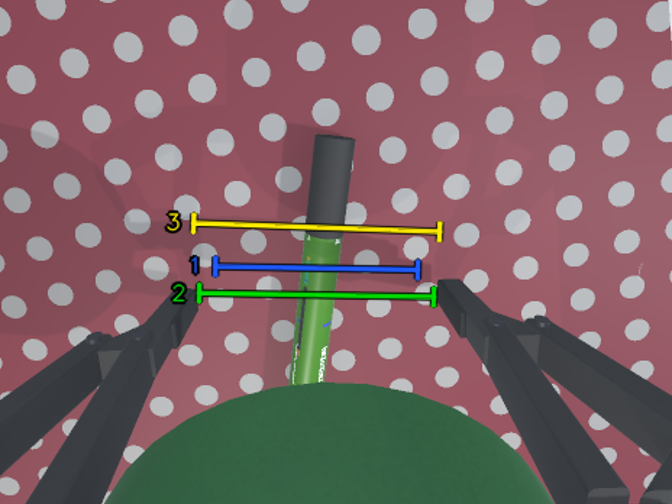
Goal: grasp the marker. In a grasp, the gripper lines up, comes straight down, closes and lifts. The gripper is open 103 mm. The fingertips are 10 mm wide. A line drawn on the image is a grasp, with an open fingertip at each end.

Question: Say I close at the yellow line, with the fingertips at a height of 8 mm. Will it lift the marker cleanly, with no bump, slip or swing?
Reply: Yes.
